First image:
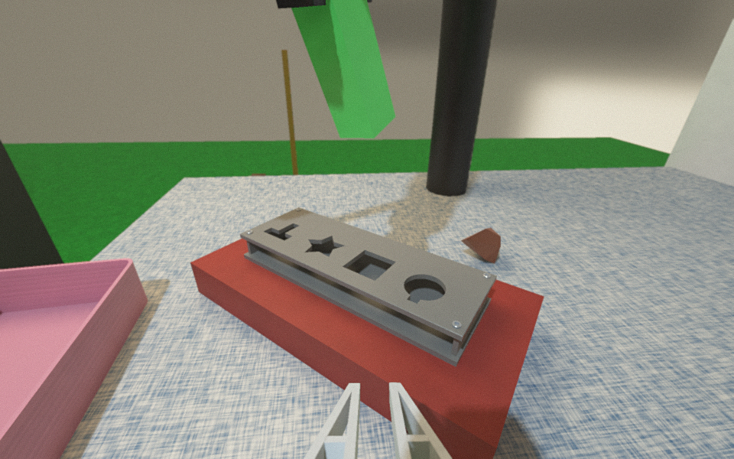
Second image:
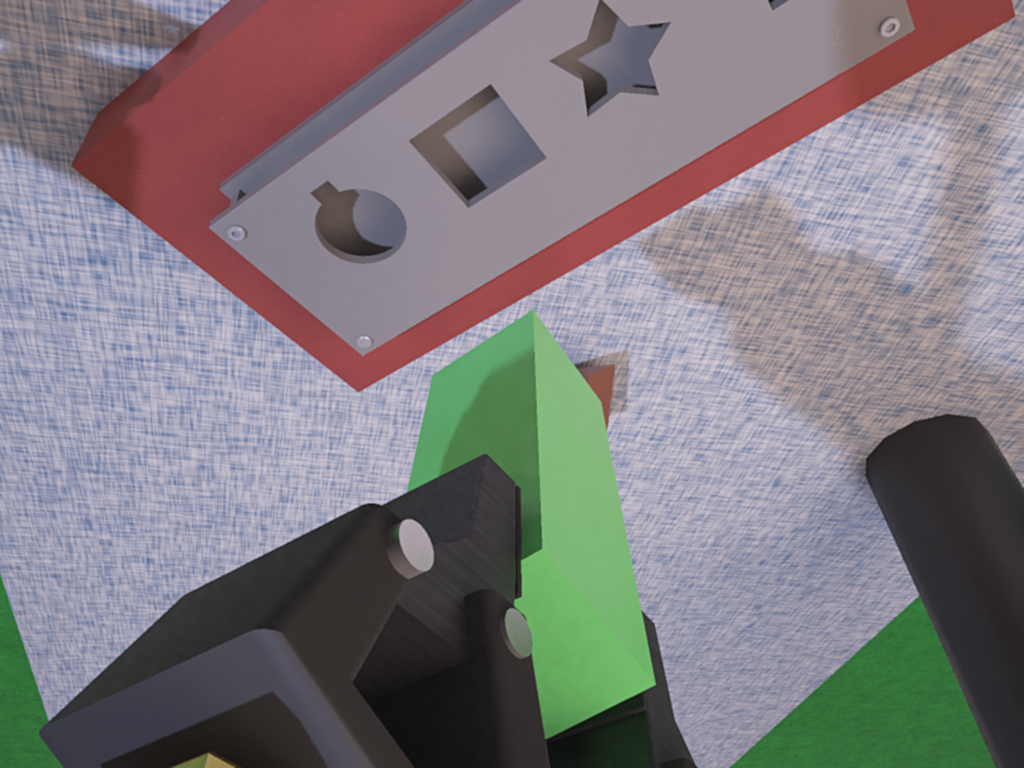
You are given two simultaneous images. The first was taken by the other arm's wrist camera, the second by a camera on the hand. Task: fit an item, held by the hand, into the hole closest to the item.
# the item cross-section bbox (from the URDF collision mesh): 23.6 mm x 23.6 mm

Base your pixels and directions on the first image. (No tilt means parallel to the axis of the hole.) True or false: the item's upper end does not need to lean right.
false
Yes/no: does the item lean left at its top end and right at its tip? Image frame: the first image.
yes
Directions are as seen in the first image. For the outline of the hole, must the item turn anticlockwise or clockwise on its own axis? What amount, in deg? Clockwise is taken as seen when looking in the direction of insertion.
0°
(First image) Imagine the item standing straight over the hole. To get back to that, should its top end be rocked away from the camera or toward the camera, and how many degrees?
Away from the camera, 13 degrees.
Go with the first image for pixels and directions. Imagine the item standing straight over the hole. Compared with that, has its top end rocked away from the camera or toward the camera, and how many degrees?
Toward the camera, 13 degrees.
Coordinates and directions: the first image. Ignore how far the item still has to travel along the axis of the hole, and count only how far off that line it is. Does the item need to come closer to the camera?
Yes.
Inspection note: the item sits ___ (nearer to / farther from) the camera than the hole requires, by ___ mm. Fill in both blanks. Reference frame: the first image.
Farther from, 2 mm
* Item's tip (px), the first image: (367, 127)
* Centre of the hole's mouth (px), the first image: (369, 264)
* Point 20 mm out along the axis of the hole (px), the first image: (370, 239)
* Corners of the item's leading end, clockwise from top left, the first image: (340, 138), (362, 117), (395, 116), (374, 138)
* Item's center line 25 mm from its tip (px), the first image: (353, 82)
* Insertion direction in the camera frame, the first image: [-0.02, 0.88, 0.47]
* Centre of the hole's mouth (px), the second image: (478, 149)
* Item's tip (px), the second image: (517, 388)
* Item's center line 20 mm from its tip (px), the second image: (517, 438)
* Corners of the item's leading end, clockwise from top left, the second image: (432, 374), (533, 309), (601, 402), (502, 461)
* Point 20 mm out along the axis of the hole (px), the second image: (483, 191)
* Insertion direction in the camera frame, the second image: [-0.08, -0.72, 0.69]
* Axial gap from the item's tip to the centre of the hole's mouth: 92 mm
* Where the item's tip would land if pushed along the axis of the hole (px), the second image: (488, 142)
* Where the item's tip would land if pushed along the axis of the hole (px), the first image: (365, 262)
